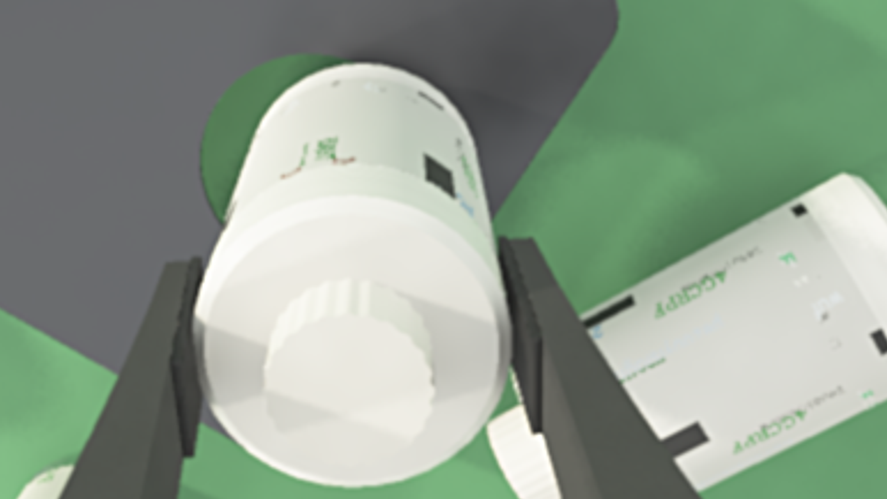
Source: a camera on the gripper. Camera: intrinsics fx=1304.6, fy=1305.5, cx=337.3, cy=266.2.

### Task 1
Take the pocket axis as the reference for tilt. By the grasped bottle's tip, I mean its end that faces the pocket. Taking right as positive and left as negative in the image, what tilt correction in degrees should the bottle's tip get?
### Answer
3°

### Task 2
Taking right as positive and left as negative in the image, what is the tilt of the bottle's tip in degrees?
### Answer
-3°

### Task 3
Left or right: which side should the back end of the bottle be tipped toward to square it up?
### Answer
Left

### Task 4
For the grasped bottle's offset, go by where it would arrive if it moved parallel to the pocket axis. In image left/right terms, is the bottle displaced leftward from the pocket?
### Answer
No

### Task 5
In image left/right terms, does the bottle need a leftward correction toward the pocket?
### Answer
Yes

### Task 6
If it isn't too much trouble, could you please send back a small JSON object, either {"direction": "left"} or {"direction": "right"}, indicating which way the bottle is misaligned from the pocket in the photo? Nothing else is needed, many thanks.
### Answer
{"direction": "right"}

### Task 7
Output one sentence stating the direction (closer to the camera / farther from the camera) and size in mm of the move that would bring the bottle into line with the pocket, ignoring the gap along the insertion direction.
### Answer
Move it 3.3 mm farther from the camera.

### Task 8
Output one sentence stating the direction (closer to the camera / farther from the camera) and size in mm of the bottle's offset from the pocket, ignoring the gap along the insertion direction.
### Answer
The bottle is 3.3 mm closer to the camera.

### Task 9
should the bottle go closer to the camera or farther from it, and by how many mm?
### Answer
farther from the camera, 3.3 mm
